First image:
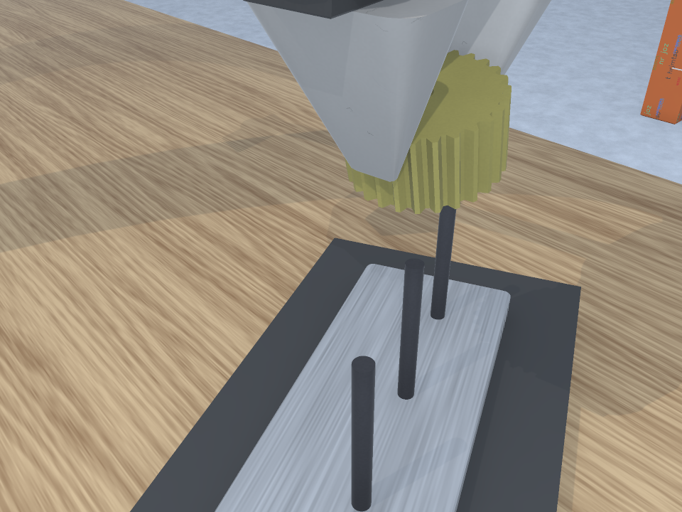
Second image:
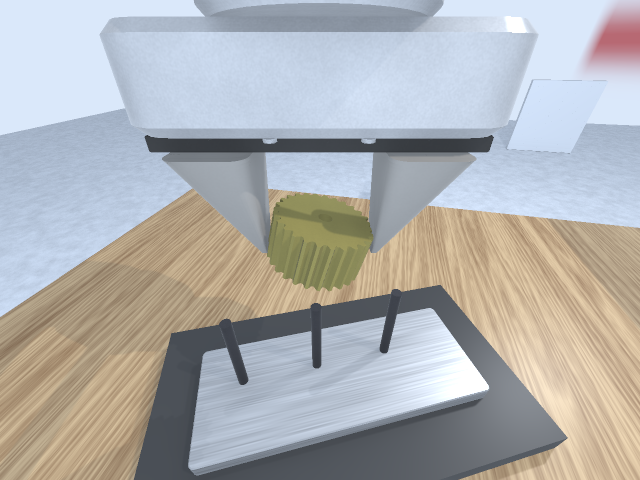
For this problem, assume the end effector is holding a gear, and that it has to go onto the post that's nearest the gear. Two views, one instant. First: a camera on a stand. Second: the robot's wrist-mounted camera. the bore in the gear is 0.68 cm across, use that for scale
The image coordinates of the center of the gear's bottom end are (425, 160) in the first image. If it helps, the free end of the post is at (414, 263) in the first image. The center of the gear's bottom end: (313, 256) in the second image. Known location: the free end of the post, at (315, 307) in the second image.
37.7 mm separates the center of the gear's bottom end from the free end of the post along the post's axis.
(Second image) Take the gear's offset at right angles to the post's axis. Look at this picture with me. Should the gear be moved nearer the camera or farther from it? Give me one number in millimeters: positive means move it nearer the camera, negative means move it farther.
+0.9 mm
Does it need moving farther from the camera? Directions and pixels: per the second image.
No.
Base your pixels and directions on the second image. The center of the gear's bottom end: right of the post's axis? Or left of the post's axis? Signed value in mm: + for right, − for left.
-0.6
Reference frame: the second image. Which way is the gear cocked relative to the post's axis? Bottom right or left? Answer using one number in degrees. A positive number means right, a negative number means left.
-14
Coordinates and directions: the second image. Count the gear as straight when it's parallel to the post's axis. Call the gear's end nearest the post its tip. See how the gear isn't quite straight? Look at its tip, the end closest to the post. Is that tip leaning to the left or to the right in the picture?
Left
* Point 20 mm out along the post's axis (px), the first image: (418, 211)
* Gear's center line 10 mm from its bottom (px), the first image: (423, 133)
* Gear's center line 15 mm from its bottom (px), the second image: (320, 232)
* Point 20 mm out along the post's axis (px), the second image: (315, 282)
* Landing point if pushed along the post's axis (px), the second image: (314, 306)
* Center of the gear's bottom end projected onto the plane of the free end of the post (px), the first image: (417, 263)
